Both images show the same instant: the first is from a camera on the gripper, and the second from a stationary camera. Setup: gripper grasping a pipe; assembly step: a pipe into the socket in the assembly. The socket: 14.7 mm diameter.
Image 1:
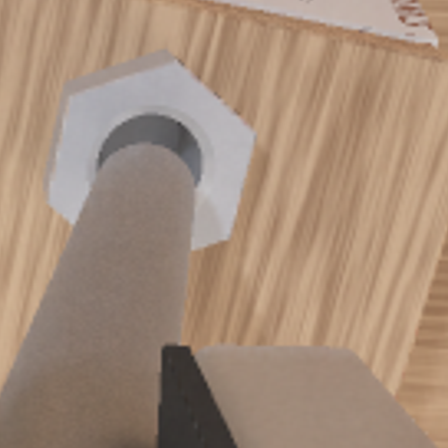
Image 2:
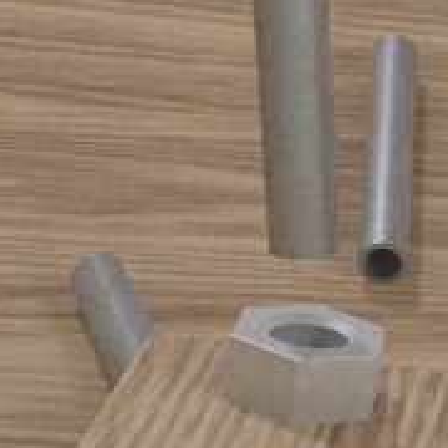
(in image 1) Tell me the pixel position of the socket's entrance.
(151, 168)
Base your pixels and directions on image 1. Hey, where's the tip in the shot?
(144, 193)
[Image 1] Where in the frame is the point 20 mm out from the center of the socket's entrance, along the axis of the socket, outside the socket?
(170, 202)
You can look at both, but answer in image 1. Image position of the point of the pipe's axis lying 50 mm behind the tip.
(109, 322)
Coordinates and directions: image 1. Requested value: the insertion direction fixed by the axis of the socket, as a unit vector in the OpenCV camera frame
[0.00, -0.26, 0.96]
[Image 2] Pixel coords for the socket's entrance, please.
(309, 330)
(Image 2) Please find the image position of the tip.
(305, 248)
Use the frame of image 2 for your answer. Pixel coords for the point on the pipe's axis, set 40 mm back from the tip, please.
(292, 29)
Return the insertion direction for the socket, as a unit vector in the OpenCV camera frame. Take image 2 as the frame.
[-0.15, 0.96, 0.25]
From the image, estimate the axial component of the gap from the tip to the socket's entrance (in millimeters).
15.5 mm
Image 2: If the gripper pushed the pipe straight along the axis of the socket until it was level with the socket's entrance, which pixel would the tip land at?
(295, 329)
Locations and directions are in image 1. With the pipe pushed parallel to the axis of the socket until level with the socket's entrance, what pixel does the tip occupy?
(131, 168)
